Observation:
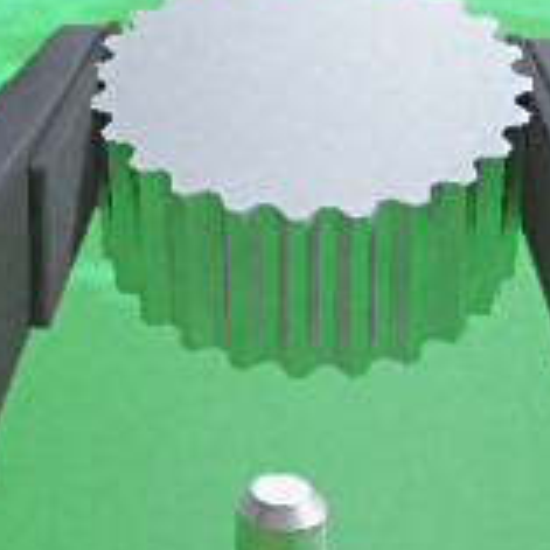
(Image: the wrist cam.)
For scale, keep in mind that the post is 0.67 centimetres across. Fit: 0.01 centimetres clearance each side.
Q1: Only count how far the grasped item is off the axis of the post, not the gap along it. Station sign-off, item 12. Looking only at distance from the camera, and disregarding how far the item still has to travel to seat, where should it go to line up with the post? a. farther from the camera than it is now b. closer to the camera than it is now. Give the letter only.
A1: b
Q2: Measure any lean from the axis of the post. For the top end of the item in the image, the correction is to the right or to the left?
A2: right
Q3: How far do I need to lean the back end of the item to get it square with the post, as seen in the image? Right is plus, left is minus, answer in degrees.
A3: 2°
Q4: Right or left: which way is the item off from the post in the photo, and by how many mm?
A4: Right, 1.3 mm
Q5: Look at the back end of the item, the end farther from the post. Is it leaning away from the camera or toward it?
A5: Toward it
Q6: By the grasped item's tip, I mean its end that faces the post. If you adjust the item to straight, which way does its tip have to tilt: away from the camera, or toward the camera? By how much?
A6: Toward the camera, 20 degrees
